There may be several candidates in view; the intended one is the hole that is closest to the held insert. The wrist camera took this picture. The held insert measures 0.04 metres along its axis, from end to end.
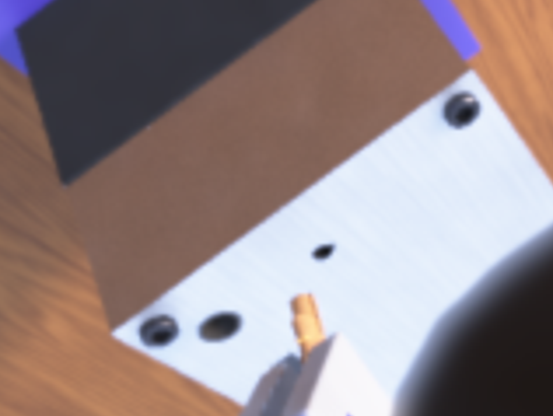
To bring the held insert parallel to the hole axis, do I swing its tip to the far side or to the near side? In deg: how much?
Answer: Unclear from this view: probably between 8.0° to the near side and 20.0° to the far side. I'd look again from closer, or from another side.

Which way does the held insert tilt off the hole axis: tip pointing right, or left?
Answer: Right

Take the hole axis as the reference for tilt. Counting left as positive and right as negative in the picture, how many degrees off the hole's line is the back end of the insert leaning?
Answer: 7.7°

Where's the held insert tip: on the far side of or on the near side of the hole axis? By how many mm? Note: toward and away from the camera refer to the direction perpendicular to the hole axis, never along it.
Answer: Near side, 4 mm

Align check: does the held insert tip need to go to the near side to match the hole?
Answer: No

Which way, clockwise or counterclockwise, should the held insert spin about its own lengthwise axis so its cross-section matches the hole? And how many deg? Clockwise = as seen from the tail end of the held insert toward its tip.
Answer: Hard to tell from this view: probably between 23.0° clockwise and 26.0° counterclockwise. I'd look again from closer, or from another side.

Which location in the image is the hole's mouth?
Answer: (322, 252)

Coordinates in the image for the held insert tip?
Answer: (300, 300)

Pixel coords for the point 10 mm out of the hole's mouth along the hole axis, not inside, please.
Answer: (341, 290)

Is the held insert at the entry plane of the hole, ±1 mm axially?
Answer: No

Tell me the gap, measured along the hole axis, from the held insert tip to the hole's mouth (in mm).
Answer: 11 mm

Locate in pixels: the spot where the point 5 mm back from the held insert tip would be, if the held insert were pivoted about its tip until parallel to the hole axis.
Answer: (310, 321)

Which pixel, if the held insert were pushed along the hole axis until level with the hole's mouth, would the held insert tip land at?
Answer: (279, 255)

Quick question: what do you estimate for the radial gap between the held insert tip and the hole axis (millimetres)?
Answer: 8 mm
